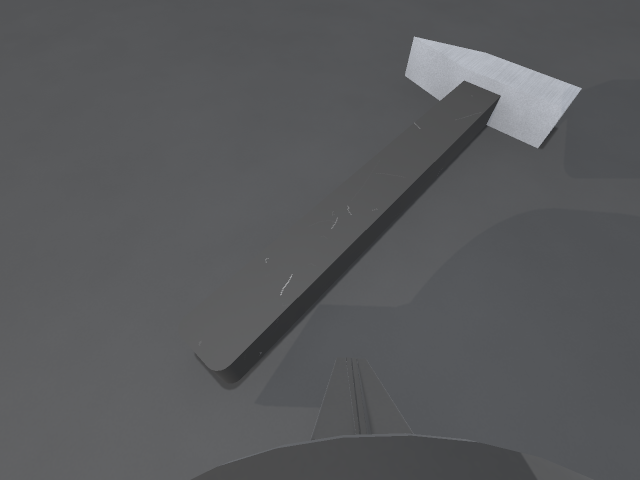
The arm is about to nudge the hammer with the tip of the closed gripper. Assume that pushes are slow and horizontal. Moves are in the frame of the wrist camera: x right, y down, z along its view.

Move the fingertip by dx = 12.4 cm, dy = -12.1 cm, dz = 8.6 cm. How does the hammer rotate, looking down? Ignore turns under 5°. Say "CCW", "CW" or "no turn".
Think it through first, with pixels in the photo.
The push goes from (349, 379) to (556, 96).
In the photo, it goes mostly up.
The center of mass is at (481, 101). Projected to the push's height, it's at (483, 97).
The push's line passes right of the center of mass.
Pushing up, right of the center of mass, turns it counterclockwise.
Answer: CCW

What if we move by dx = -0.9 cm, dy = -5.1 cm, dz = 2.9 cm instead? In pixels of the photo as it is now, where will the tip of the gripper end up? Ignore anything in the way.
(318, 214)

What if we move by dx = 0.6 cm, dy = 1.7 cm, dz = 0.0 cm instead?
(371, 436)

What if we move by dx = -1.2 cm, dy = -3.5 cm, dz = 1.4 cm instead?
(310, 257)
